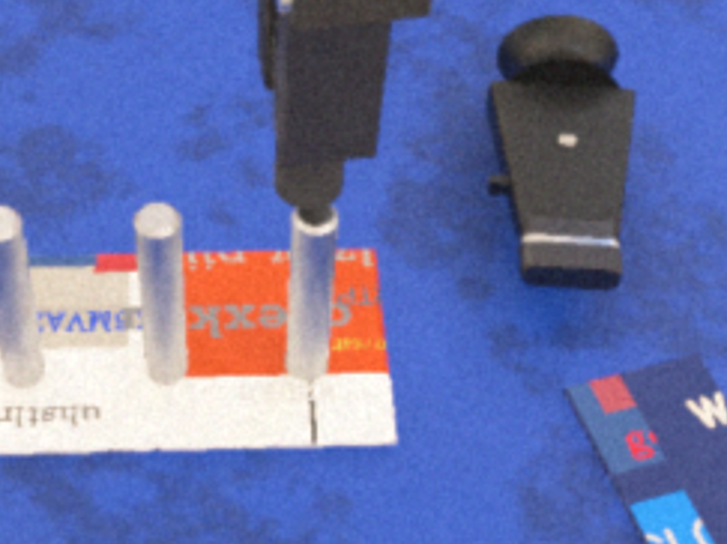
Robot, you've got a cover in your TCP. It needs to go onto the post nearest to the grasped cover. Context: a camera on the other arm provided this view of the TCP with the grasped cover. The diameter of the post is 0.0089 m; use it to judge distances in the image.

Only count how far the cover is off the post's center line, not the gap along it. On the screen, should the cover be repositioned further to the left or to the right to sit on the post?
It should be repositioned further to the right.
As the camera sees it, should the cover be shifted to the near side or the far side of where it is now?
the near side
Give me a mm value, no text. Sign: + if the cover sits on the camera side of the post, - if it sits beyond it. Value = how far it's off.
-5.6
